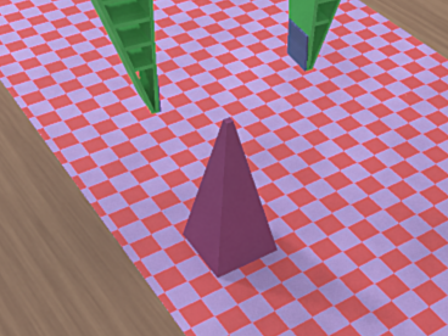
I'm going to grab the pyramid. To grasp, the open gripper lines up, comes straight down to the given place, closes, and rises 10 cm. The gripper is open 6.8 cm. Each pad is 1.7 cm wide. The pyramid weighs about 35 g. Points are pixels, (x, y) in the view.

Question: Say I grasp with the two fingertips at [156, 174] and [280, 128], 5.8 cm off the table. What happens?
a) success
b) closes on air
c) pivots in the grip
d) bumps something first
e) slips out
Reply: a
